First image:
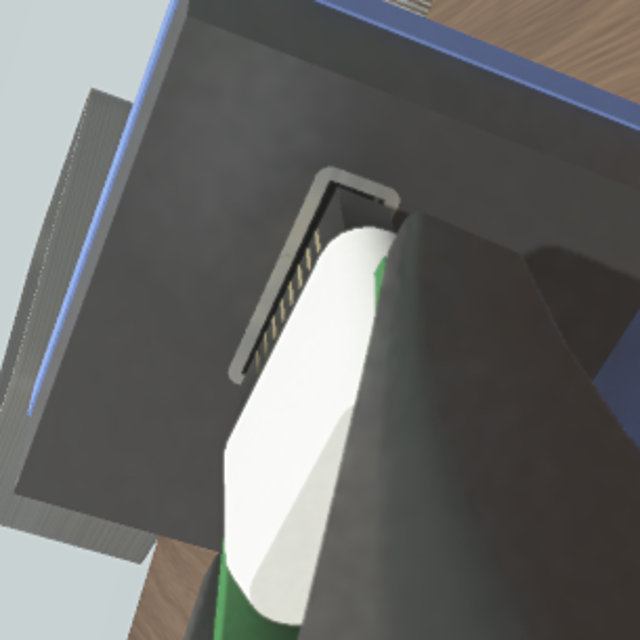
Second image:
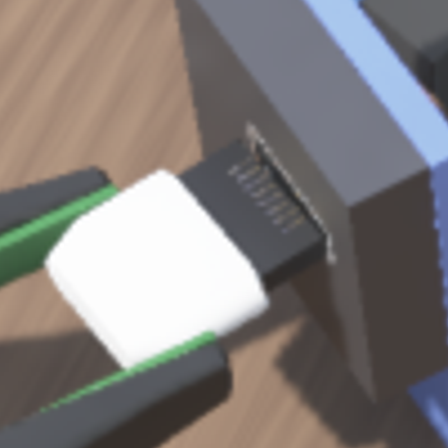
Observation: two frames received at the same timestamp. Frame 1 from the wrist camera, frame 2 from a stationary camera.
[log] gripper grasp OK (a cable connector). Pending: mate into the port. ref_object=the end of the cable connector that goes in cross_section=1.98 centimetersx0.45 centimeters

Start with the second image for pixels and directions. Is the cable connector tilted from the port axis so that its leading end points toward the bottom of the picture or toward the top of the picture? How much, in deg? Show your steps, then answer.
Leading end at [282, 196]
20 mm back along its center line: [153, 275]
If it were straight, that would be at [145, 264]
The difference has a component of 13.5 px toward the bottom of the picture
At about 7.82 px/mm, that's 13.5 / 7.82 = 1.7 mm
Its rear end leans asin(1.7 / 20) = 5° that way, so its leading end points toward the top of the picture
Answer: Up, 5°
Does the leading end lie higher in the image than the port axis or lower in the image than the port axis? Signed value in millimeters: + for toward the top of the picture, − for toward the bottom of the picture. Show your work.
Leading end at [282, 196], port at [290, 192]
Gap along the axis ≈ 1.1 mm
Pushed straight in, it lands at [290, 192]
Its miss has a component of 0.1 px toward the bottom of the picture
Scale that way ≈ 7.71 px/mm
Offset = 0.1 / 7.71 = 0.0 mm
Answer: 0.0
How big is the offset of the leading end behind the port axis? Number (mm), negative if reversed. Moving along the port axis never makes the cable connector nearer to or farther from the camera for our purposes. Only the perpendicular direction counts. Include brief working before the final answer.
The second image: leading end at [282, 196], port at [290, 192]
The first image: leading end at [311, 299], port at [310, 290]
Let g be the gap along the axis, d the offset away from the second image's camera, and s the offset downward in the second image
s ≈ 0.0 mm
In the second image it looks 1.1 mm out along the axis: 0.97 g + 0.23 d = 1.1
In the first image it looks 0.7 mm out along the axis: 0.54 g + 0.72 d - 0.44 s = 0.7
Solving: g = 1.1 mm, d = 0.1 mm
Answer: 0.1
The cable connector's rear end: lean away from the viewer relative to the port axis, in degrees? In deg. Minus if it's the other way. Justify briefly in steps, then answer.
If it were straight, the cable connector would be seen about 77° from end-on
It's seen about 74° from end-on
Its rear end leans 77 - 74 = 3° toward the viewer, so its leading end points away from the viewer
Answer: -3
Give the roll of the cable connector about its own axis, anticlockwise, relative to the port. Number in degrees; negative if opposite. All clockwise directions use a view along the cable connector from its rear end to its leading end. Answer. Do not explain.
-3
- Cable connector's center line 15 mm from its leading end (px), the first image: [322, 396]
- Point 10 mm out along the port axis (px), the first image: [311, 361]
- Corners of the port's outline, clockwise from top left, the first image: [329, 179], [386, 199], [292, 390], [240, 373]
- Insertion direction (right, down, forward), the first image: [-0.03, -0.66, 0.75]
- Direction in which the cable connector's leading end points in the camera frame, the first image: [-0.08, -0.59, 0.80]
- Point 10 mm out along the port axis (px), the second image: [222, 226]
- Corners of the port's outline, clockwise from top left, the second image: [252, 130], [326, 233], [329, 255], [255, 152]
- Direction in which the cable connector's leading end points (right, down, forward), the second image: [0.79, -0.48, 0.38]
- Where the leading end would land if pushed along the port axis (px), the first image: [311, 291]
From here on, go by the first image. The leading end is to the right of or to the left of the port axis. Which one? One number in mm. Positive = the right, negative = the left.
0.1
